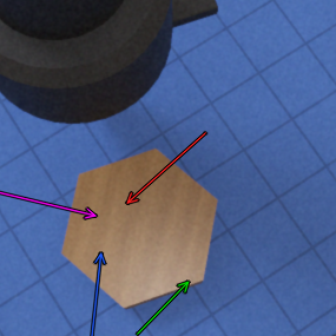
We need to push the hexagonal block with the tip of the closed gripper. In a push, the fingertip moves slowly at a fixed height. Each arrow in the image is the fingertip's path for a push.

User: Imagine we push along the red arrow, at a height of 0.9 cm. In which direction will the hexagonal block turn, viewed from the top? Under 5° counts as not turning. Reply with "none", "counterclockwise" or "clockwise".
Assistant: counterclockwise
